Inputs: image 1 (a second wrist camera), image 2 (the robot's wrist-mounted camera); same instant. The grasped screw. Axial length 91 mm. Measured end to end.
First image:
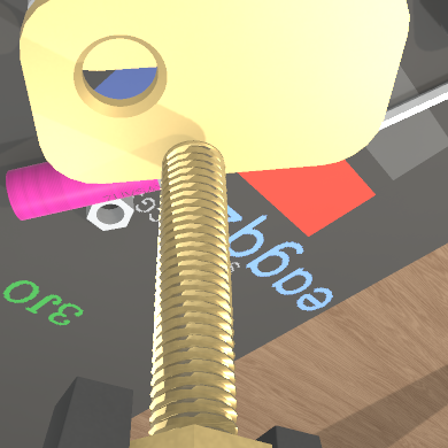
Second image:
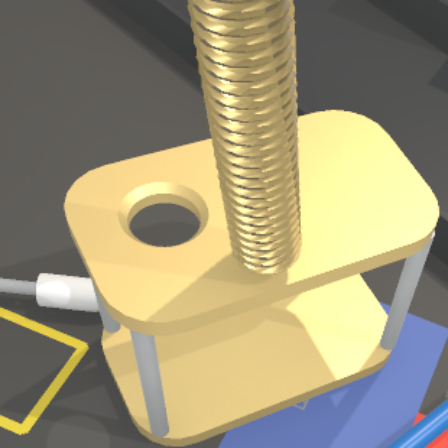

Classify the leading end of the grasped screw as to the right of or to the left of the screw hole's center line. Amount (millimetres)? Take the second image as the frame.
23.0 mm right

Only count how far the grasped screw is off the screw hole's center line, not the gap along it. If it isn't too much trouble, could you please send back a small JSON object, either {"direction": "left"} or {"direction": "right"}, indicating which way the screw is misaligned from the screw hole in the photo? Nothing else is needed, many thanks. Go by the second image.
{"direction": "right"}

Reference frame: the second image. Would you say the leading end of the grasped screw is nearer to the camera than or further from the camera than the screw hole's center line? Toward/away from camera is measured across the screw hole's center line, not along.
nearer

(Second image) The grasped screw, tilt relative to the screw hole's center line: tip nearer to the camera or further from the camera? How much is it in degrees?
4 deg further

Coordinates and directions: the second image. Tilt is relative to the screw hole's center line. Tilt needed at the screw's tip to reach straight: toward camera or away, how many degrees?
Toward, 4°

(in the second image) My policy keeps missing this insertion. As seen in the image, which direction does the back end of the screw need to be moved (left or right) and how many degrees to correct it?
Right, 7 degrees

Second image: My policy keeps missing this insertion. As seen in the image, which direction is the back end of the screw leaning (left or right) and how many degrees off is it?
Left, 7 degrees

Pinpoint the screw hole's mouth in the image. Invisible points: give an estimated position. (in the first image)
(120, 78)

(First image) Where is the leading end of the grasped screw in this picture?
(193, 164)

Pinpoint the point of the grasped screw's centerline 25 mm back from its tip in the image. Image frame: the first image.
(193, 238)

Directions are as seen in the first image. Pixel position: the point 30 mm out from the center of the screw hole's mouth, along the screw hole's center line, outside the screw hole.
(129, 164)

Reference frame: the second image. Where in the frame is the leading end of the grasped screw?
(266, 248)

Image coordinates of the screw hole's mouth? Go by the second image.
(163, 213)

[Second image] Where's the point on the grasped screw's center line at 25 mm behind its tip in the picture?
(257, 163)

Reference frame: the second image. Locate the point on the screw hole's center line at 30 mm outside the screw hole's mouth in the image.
(151, 100)

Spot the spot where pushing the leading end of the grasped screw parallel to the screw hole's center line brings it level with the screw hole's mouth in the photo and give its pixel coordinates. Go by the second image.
(265, 262)

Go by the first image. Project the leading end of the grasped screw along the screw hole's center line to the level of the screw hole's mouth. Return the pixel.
(191, 152)

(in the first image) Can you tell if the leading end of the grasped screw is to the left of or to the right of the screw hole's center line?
right

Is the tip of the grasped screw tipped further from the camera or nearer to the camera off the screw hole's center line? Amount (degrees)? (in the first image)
0 deg

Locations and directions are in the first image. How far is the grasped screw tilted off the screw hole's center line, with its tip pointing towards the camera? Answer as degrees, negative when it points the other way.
0
